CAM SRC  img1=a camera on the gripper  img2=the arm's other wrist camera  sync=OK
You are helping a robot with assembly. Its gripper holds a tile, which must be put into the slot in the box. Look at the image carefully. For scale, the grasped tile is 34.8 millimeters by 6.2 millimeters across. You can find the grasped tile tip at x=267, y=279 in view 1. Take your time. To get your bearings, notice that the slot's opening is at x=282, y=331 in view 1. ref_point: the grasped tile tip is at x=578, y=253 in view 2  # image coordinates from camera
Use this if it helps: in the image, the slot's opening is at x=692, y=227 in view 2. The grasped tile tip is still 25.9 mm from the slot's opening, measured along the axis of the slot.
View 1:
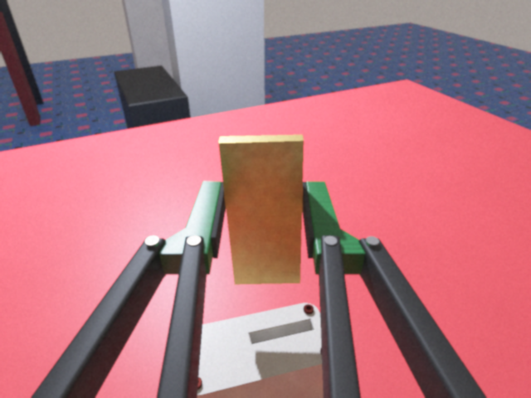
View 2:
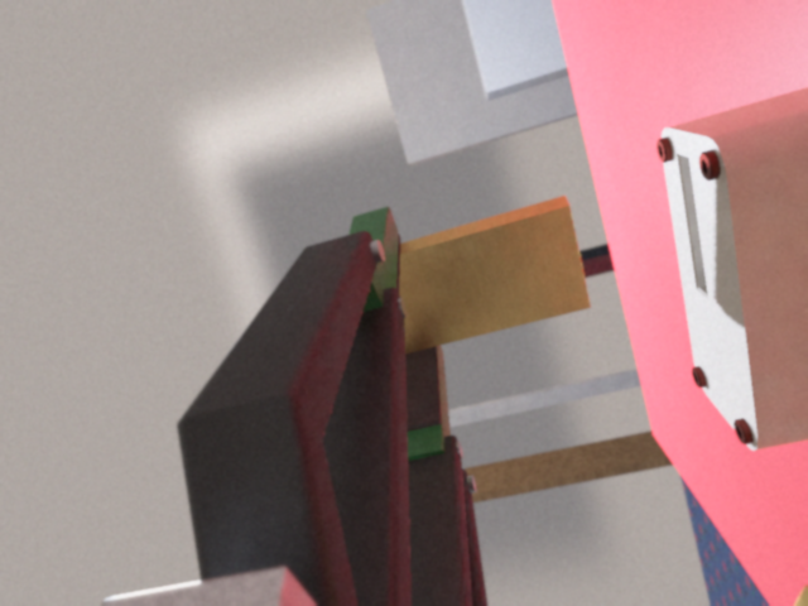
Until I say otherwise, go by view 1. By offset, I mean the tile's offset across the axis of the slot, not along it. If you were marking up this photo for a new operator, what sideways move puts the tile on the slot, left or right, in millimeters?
Right, 8.2 mm
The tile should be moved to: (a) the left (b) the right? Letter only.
b
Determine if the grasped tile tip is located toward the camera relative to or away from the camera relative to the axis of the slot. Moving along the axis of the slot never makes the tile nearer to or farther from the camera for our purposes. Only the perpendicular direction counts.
Away
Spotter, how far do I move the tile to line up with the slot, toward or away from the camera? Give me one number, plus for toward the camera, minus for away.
+13.1 mm
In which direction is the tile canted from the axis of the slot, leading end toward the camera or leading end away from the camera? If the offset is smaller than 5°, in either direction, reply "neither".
neither
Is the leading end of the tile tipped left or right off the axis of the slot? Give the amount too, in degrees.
Right, 1.7°
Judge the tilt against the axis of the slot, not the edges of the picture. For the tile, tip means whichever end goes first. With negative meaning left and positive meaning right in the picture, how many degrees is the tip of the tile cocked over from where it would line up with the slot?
1.7°
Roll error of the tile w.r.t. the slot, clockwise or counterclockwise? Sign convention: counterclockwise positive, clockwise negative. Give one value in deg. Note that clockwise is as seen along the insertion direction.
-14.6
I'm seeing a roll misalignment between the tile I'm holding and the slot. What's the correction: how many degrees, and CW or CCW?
14.6° CCW
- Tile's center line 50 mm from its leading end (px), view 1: x=264, y=203
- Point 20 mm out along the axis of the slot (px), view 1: x=282, y=307
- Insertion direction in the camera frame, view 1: [0.00, 0.82, 0.57]
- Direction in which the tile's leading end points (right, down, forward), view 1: [0.03, 0.83, 0.55]
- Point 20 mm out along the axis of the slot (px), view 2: x=610, y=249
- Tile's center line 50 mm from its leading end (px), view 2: x=410, y=299
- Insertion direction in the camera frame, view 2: [0.95, -0.25, -0.17]
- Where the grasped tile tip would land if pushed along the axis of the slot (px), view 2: x=673, y=229
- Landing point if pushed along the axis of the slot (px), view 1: x=267, y=311
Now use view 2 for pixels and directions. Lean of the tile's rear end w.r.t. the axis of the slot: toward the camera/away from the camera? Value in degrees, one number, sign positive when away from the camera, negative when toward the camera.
+2.1
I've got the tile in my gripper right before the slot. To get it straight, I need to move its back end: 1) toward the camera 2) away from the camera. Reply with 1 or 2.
1
